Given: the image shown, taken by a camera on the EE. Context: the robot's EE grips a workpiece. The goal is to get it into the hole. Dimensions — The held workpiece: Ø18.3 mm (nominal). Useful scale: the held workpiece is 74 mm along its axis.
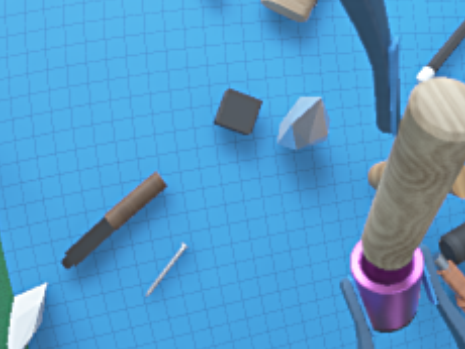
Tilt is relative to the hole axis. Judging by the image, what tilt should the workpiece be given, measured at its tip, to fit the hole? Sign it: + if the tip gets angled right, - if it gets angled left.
9.8°

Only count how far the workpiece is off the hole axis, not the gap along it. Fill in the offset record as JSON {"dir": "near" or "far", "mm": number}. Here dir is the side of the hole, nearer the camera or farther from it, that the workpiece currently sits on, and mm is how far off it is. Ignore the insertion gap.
{"dir": "near", "mm": 2.7}

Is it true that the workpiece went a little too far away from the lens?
No

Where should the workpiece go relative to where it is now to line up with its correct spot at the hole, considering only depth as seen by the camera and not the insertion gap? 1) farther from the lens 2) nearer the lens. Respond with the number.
1

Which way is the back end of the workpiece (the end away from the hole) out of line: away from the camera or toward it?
Toward it

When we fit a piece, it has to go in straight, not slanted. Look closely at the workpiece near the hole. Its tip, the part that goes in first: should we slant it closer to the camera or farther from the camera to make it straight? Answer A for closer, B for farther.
A
